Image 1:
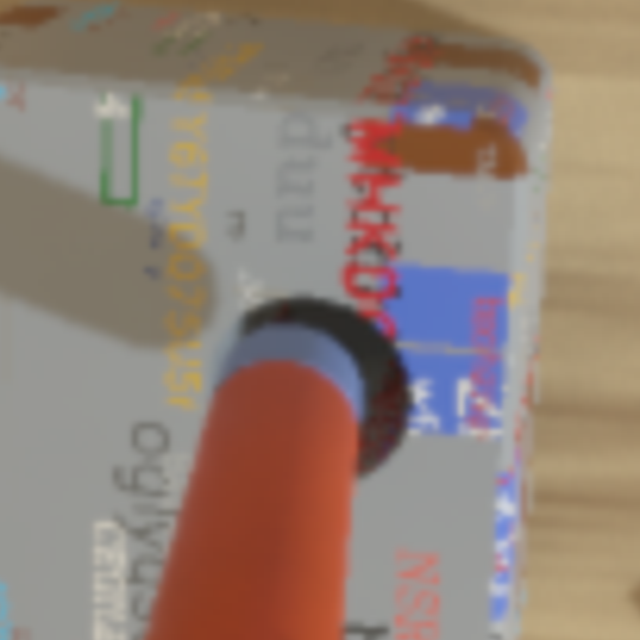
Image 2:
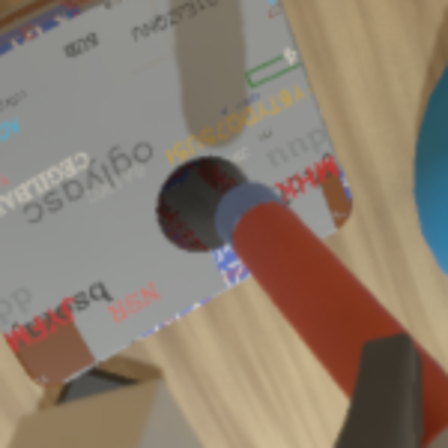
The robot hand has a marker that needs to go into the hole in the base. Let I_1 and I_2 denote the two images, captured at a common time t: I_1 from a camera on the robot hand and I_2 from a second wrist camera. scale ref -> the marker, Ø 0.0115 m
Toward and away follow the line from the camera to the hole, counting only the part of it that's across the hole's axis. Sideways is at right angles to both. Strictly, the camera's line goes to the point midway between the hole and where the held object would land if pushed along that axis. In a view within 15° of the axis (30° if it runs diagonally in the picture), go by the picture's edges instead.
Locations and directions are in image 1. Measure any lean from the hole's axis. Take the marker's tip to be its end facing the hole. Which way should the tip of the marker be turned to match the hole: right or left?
Right
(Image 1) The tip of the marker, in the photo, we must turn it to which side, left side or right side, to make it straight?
right
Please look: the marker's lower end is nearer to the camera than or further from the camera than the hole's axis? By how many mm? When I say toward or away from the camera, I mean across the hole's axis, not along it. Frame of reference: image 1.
4.0 mm nearer
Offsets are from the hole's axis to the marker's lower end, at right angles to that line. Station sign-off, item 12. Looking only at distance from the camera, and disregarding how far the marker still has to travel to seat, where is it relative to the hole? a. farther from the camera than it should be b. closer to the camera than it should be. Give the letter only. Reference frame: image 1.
b
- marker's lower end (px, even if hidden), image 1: [289, 387]
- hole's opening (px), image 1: [309, 393]
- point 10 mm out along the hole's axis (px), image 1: [288, 434]
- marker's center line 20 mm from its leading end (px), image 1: [271, 486]
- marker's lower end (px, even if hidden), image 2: [246, 211]
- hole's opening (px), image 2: [205, 205]
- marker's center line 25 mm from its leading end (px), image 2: [306, 281]
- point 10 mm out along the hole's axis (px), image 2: [222, 222]
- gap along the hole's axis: 10.5 mm
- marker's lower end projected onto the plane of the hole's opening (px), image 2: [226, 193]
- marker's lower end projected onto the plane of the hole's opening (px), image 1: [311, 347]
